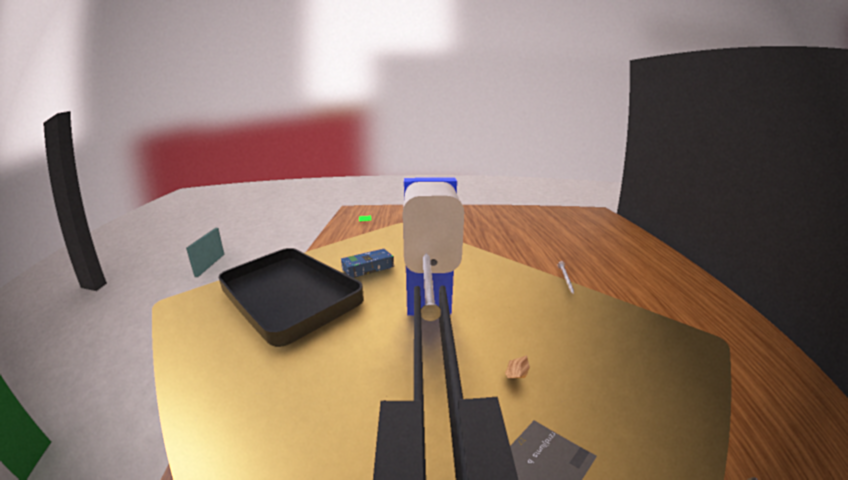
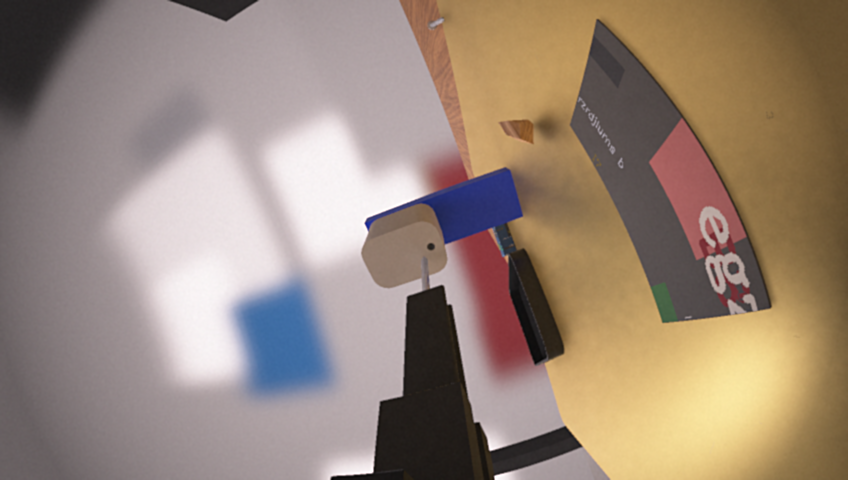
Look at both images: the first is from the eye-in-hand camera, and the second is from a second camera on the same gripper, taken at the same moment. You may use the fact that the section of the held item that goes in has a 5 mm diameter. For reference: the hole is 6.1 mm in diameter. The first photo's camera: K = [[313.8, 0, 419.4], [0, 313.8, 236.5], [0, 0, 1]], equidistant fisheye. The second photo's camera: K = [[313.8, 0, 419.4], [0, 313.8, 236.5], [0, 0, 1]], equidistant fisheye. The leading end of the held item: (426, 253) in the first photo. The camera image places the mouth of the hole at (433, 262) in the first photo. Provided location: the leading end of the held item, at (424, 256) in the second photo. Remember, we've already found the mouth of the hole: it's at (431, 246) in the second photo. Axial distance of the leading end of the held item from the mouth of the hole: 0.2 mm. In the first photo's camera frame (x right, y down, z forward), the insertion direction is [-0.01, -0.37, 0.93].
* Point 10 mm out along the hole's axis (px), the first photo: (434, 268)
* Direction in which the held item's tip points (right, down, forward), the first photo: [-0.01, -0.37, 0.93]
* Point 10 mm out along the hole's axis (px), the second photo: (431, 252)
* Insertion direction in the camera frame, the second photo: [-0.01, -0.37, 0.93]
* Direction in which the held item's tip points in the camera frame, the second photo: [-0.01, -0.37, 0.93]
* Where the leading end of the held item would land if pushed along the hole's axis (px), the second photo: (424, 256)
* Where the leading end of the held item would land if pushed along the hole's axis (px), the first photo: (426, 253)
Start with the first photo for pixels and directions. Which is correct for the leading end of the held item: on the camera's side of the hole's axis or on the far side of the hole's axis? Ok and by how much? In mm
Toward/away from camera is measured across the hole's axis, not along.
Camera's side, 8 mm
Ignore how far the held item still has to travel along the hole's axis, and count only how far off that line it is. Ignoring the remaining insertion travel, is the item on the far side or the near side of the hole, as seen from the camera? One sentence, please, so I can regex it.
It is on the near side.
